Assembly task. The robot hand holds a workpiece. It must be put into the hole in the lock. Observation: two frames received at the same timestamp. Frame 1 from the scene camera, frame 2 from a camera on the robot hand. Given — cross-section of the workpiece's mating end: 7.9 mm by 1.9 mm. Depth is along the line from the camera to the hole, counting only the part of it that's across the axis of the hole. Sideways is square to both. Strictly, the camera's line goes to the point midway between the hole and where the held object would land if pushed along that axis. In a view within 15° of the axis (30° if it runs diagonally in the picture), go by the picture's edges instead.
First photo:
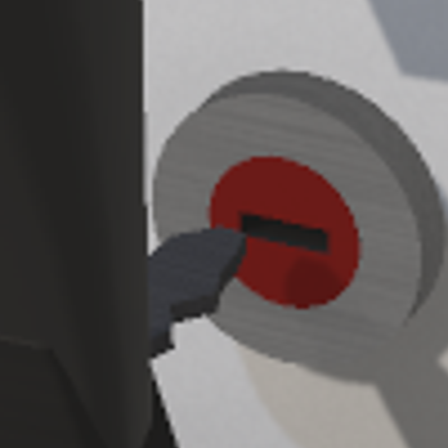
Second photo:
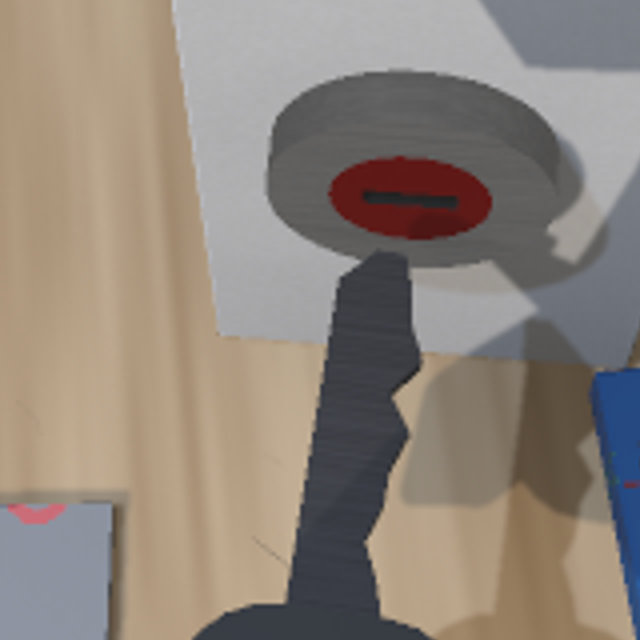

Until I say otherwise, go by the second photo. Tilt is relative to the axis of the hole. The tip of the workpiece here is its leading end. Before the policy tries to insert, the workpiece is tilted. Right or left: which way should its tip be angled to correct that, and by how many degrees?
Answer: Left, 3 degrees
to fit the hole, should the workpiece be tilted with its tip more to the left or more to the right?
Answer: left
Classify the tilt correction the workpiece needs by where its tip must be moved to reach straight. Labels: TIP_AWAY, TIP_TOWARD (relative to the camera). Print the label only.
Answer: TIP_AWAY
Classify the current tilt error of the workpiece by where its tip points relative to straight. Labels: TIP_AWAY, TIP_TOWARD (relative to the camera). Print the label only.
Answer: TIP_TOWARD
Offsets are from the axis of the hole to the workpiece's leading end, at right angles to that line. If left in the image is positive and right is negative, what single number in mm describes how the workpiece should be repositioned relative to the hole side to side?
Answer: -1.1 mm
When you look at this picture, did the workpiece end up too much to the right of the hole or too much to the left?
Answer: left
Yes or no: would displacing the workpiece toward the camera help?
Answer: No
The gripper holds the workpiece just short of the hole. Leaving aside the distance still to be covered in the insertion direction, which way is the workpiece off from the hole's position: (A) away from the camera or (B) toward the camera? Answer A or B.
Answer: B
